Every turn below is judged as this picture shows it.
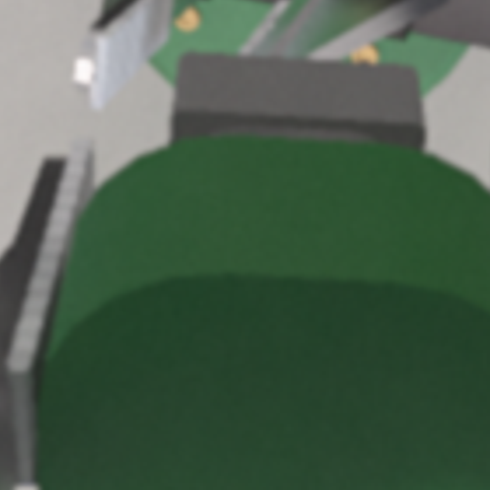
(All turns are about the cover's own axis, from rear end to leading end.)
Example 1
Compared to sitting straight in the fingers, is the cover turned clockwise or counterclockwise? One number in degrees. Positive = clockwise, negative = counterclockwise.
+4
